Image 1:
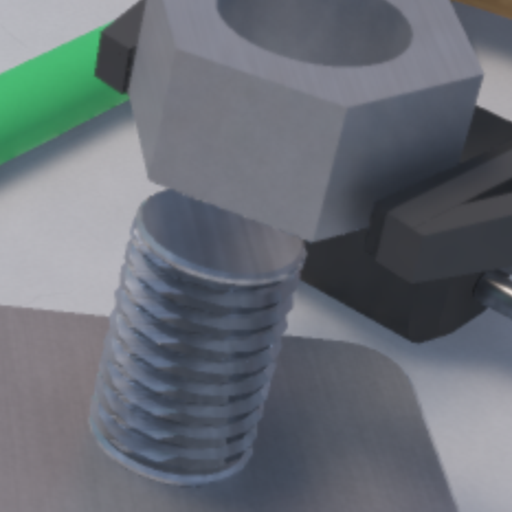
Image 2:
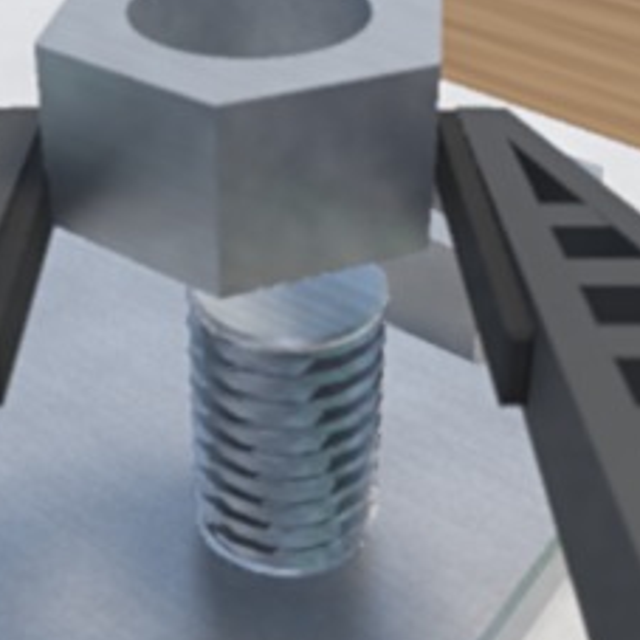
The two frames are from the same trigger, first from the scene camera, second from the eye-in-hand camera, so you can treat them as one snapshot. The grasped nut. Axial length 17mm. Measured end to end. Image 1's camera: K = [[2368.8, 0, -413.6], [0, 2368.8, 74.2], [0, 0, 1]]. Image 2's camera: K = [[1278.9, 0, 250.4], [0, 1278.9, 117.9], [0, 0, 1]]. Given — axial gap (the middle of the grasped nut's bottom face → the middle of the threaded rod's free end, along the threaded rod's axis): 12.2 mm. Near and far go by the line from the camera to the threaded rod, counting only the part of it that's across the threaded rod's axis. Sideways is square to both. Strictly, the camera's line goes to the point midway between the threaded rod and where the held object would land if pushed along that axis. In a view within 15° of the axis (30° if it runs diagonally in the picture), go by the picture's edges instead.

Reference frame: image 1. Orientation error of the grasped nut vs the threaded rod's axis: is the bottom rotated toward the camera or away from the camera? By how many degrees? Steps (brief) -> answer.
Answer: If it were straight, the grasped nut would be seen about 61° from end-on
It's seen about 59° from end-on
Its tail end leans 61 - 59 = 2° toward the camera, so its bottom points away from the camera
Answer: away, 2 deg

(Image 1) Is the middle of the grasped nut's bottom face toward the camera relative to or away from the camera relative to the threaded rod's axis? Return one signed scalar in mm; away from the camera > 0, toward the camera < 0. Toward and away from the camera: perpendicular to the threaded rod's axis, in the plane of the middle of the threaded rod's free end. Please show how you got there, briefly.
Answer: Image 1: bottom at (281, 149), threaded rod at (220, 228)
Image 2: bottom at (250, 184), threaded rod at (288, 279)
Let g be the gap along the axis, d the offset away from image 1's camera, and s the offset to the right in image 1
s ≈ 4.3 mm
In image 1 it looks 10.3 mm out along the axis: 0.86 g + 0.52 d = 10.3
In image 2 it looks 8.5 mm out along the axis: 0.81 g - 0.46 d - 0.36 s = 8.5
Solving: g = 12.2 mm, d = -0.4 mm
Answer: -0.4
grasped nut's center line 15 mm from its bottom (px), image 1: (309, 33)
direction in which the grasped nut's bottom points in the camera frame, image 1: [-0.05, 0.85, 0.52]
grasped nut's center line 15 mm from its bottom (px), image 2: (249, 30)
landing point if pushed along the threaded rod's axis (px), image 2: (250, 294)
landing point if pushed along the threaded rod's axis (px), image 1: (257, 239)

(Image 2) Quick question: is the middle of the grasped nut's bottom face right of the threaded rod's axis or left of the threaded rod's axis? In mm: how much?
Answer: left, 3.6 mm

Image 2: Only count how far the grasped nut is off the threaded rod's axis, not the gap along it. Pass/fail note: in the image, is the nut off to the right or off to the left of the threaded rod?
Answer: Off to the left
